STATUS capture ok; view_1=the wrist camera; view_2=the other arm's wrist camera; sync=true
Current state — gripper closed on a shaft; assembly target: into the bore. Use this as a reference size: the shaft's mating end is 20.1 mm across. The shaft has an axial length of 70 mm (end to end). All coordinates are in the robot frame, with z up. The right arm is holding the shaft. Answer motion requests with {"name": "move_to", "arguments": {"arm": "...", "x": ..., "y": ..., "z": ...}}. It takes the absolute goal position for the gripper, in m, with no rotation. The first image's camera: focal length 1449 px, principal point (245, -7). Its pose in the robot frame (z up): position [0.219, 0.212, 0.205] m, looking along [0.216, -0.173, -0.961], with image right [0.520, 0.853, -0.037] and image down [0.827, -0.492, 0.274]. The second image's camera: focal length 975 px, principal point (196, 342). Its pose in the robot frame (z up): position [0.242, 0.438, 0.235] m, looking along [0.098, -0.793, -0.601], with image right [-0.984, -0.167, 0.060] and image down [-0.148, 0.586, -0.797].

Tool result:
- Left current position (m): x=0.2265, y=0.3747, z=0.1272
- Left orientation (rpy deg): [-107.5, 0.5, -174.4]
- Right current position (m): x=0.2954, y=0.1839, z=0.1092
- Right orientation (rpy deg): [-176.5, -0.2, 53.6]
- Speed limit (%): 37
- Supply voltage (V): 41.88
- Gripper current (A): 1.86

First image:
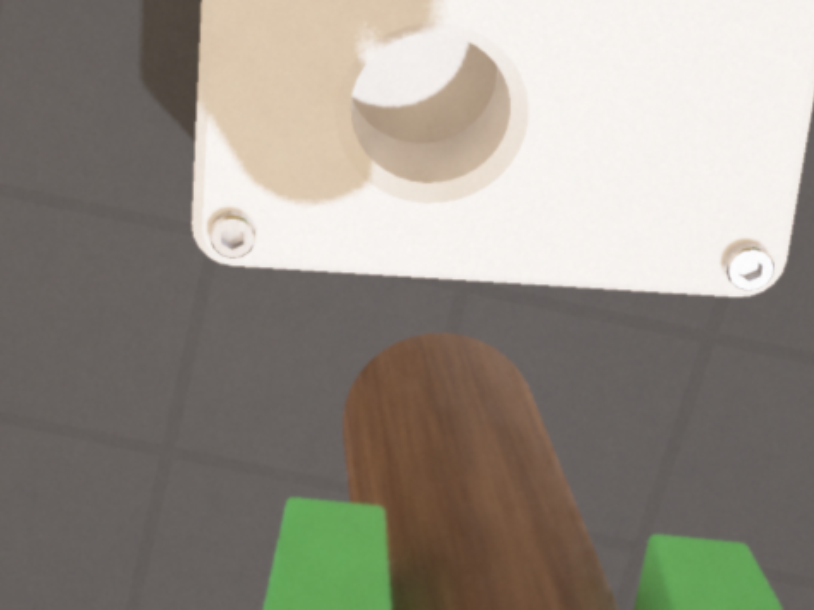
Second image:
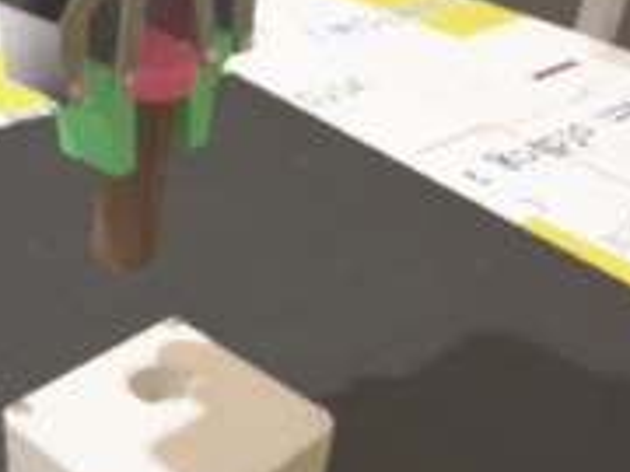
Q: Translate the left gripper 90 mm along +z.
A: {"name": "move_to", "arguments": {"arm": "left", "x": 0.2265, "y": 0.3747, "z": 0.2172}}
